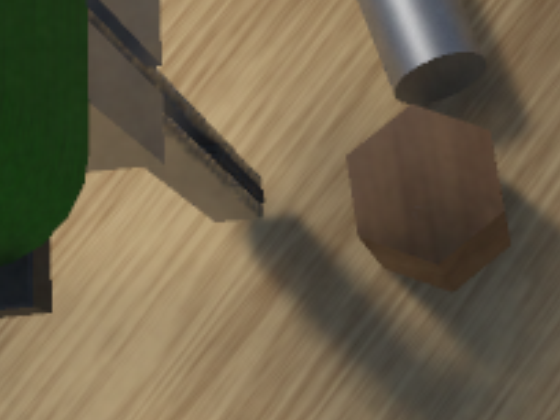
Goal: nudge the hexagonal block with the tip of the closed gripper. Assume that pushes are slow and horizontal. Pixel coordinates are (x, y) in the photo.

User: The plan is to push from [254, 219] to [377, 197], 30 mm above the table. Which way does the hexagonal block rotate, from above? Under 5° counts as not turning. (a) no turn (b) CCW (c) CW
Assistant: a
